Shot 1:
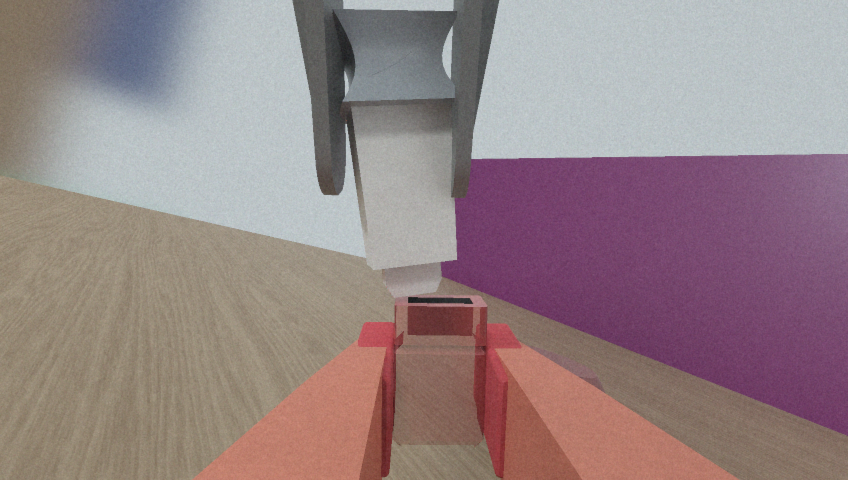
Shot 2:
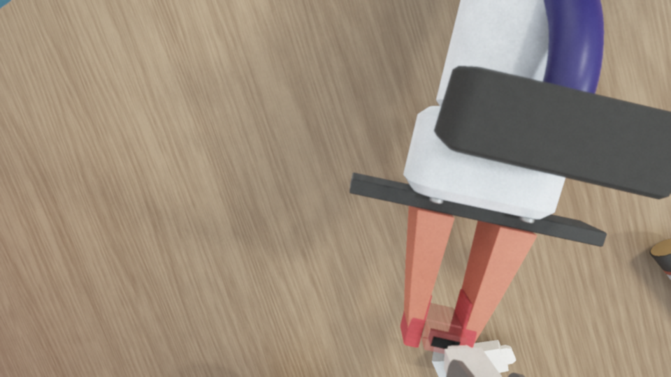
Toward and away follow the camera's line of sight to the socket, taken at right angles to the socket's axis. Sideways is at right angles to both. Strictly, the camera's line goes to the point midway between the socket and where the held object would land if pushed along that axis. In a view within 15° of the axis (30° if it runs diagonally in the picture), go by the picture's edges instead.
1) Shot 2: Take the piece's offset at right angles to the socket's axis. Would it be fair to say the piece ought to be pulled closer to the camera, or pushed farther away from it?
pulled
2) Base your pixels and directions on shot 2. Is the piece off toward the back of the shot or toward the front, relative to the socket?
Toward the back
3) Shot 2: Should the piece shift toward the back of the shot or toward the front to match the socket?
Toward the front
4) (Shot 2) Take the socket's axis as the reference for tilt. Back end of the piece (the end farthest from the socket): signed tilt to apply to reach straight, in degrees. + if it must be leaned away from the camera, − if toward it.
-4°
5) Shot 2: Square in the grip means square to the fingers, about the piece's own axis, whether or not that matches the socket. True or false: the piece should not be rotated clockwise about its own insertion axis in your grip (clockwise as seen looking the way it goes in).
False
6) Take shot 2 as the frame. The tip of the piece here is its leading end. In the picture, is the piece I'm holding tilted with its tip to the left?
Yes
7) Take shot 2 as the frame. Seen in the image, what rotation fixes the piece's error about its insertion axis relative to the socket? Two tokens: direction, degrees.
clockwise 13
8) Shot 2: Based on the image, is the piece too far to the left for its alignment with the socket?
No
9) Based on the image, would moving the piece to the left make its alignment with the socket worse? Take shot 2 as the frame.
No
